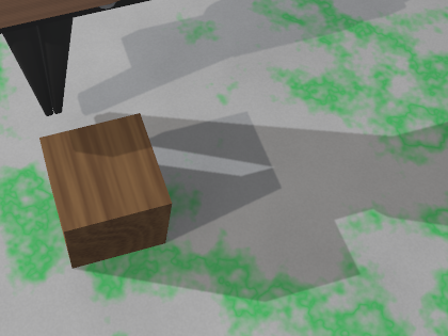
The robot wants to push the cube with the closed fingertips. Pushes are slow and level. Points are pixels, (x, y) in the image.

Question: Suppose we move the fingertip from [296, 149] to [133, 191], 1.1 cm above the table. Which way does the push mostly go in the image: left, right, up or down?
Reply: left

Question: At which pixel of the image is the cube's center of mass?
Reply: [105, 192]

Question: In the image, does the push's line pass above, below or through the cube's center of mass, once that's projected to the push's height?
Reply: Through it

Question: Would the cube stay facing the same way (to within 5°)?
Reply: Yes
